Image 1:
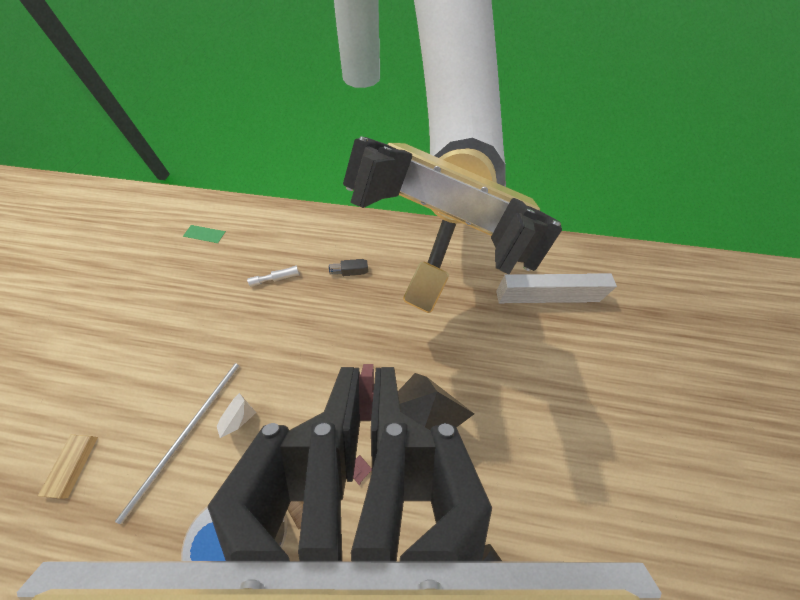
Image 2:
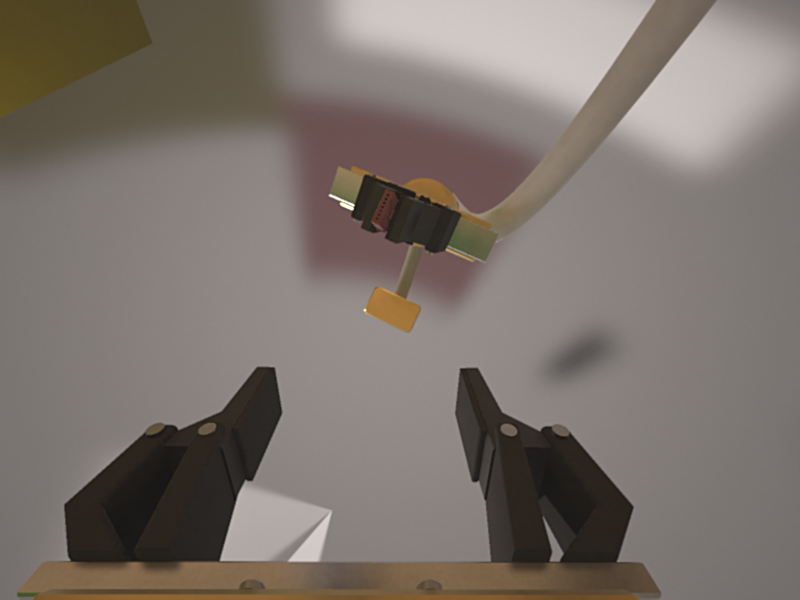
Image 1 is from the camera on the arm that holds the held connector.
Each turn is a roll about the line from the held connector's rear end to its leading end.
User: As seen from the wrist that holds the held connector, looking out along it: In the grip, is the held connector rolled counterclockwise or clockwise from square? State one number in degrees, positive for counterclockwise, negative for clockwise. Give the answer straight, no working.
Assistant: 1
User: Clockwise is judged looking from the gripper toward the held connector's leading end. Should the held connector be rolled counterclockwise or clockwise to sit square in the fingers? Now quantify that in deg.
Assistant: clockwise, 1°
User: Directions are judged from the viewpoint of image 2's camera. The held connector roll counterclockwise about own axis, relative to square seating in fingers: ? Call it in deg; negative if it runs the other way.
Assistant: -1
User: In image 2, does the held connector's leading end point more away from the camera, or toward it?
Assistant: toward
